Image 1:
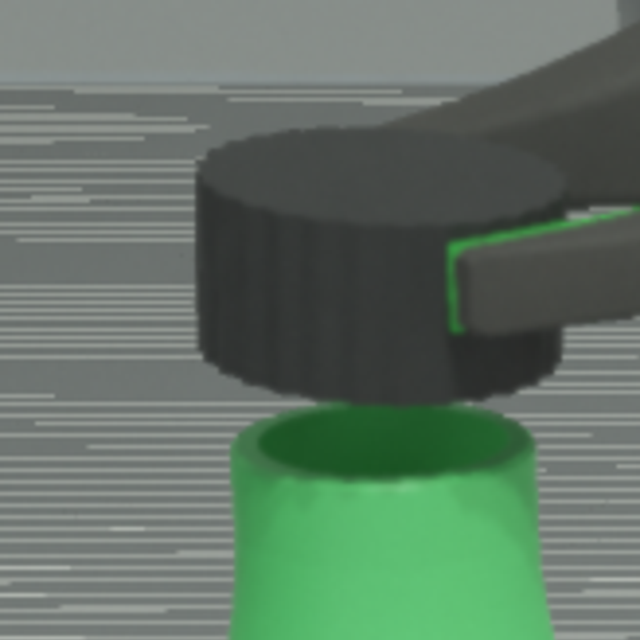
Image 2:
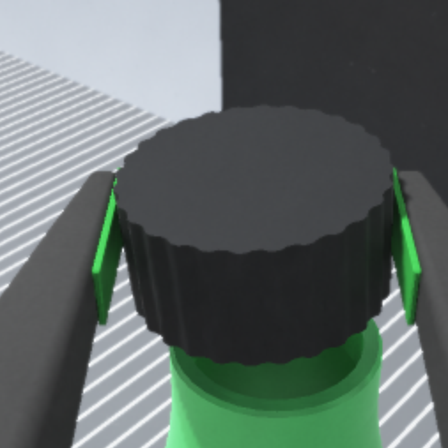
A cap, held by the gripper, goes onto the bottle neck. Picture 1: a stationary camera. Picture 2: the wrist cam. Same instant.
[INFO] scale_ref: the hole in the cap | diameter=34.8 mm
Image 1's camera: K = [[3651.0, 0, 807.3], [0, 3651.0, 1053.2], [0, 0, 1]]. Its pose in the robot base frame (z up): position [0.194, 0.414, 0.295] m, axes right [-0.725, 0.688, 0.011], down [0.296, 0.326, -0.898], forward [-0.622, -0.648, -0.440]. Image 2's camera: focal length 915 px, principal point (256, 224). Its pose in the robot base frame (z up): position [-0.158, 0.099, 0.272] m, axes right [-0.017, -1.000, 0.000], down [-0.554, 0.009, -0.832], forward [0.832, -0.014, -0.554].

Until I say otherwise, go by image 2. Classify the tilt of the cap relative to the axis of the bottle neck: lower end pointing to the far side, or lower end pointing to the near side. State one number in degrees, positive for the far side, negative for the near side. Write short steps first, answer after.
Lower end at (261, 276)
10 mm back along its center line: (257, 223)
If it were straight, that would be at (261, 223)
The difference has a component of 0.7 px to the near side
At about 3.7 px/mm, that's 0.7 / 3.7 = 0.2 mm
Its rear end leans asin(0.2 / 10) = 1° that way, so its lower end points to the far side
So: +1
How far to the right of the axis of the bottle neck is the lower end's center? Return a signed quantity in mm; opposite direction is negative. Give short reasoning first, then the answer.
Lower end at (261, 276), bottle neck at (275, 337)
Gap along the axis ≈ 11.1 mm
Pushed straight on, it lands at (261, 331)
Its miss has a component of 14.6 px left
Scale that way ≈ 6.2 px/mm
Offset = 14.6 / 6.2 = 2.4 mm
So: -2.4
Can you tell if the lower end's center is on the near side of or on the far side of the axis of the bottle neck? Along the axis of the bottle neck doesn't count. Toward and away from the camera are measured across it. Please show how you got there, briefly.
Image 2: lower end at (261, 276), bottle neck at (275, 337)
Image 1: lower end at (380, 349), bottle neck at (383, 439)
Let g be the gap along the axis, d the offset away from image 2's camera, and s the offset to the right in image 2
s ≈ -2.4 mm
In image 2 it looks 9.4 mm out along the axis: 0.76 g + 0.65 d + 0.01 s = 9.4
In image 1 it looks 9.9 mm out along the axis: 0.96 g - 0.16 d + 0.23 s = 9.9
Solving: g = 11.1 mm, d = 1.5 mm
So: Far side
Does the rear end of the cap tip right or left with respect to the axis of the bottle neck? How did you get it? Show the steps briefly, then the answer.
Lower end at (261, 276)
10 mm back along its center line: (257, 223)
If it were straight, that would be at (261, 223)
The difference has a component of 4.3 px left
At about 6.71 px/mm, that's 4.3 / 6.71 = 0.6 mm
Its rear end leans asin(0.6 / 10) = 3° that way, so its lower end points right
So: Left
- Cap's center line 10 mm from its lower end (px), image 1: (381, 259)
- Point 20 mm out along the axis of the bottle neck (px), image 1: (375, 262)
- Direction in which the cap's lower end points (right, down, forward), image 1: [-0.07, 0.88, 0.47]
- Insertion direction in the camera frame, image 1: [-0.01, 0.90, 0.44]
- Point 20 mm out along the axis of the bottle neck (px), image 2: (277, 234)
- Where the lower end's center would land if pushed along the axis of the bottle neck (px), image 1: (384, 446)
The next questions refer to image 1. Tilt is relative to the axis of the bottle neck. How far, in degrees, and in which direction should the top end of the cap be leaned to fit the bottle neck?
3° to the left
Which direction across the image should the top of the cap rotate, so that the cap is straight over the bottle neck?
Left
